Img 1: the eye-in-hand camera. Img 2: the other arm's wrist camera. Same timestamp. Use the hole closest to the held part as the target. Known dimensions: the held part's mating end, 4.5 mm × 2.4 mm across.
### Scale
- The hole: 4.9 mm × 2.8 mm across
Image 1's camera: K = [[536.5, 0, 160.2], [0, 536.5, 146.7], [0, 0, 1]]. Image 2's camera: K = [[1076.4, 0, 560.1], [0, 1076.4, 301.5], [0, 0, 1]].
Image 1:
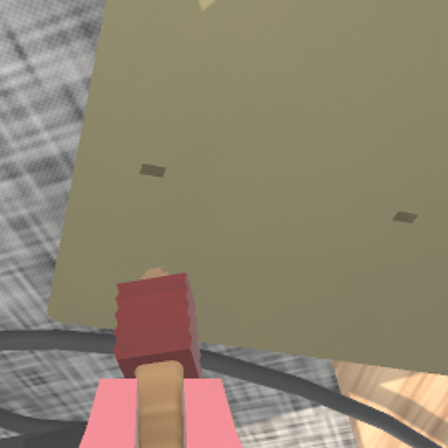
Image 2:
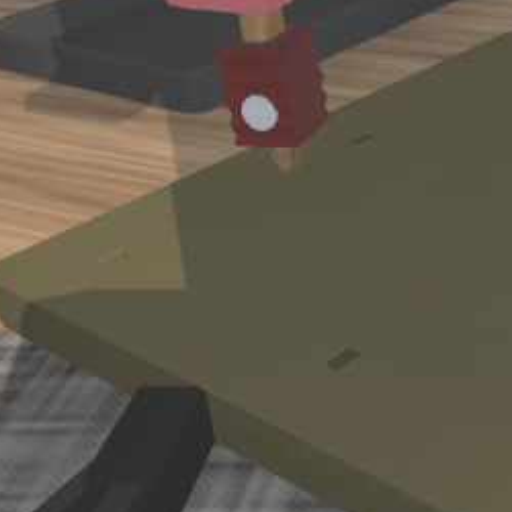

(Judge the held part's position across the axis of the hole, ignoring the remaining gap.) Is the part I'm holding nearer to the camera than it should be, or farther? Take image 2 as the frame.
It's farther than it should be.

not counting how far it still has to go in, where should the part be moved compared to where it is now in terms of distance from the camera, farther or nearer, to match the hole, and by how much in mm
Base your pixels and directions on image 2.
nearer, 2.6 mm

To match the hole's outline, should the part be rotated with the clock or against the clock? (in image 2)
with

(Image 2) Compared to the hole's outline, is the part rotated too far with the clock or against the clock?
against

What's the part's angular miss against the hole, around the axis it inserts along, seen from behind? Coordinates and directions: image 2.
26 degrees counterclockwise

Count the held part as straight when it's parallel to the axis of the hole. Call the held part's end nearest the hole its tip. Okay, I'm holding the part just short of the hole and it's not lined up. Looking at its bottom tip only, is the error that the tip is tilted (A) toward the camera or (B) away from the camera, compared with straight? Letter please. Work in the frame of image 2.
A

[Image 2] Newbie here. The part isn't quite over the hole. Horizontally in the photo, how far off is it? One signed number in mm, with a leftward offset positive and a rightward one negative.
+1.9 mm

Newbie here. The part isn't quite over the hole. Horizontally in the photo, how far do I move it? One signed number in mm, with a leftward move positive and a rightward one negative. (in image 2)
-1.9 mm

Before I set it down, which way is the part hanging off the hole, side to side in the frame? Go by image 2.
Left
